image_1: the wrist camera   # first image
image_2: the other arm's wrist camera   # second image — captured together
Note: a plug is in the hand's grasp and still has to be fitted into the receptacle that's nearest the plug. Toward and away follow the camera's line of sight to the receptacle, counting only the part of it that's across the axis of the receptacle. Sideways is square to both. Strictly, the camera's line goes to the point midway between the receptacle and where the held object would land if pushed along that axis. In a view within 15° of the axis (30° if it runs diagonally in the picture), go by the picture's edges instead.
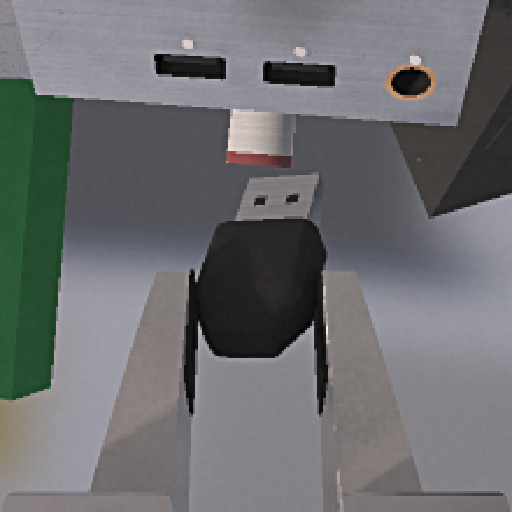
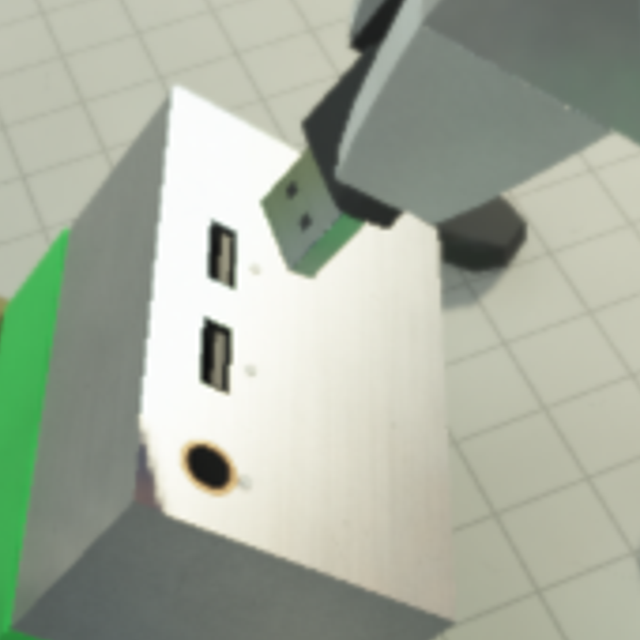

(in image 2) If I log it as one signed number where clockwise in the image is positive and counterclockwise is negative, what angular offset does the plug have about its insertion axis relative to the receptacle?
-19°
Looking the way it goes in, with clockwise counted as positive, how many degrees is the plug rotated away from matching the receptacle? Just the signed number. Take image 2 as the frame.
-19
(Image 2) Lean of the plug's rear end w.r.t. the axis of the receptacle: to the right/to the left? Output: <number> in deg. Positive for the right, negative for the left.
+1
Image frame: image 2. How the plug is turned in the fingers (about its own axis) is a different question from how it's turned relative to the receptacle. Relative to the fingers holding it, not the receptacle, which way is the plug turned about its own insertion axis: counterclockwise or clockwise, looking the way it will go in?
Counterclockwise
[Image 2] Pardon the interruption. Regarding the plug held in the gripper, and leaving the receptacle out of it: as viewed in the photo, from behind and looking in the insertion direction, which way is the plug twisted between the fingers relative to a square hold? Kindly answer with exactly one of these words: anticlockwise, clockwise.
anticlockwise
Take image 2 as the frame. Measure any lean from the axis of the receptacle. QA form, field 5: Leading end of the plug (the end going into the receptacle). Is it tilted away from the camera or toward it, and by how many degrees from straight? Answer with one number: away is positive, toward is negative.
-8°
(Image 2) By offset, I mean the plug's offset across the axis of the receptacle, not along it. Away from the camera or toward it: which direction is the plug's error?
Toward the camera.
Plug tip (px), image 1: [287, 185]
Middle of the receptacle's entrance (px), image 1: [299, 74]
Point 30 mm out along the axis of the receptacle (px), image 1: [285, 206]
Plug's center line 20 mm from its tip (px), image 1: [259, 280]
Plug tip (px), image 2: [284, 241]
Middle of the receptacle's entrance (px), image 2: [215, 354]
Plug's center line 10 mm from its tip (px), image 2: [333, 188]
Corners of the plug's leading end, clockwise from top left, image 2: [256, 201], [283, 210], [312, 282], [285, 273]
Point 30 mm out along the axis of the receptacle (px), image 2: [340, 219]
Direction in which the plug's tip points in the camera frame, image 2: [-0.68, 0.55, 0.49]
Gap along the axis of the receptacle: 22.7 mm
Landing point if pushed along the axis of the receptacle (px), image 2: [193, 343]
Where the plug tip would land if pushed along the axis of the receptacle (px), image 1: [297, 89]
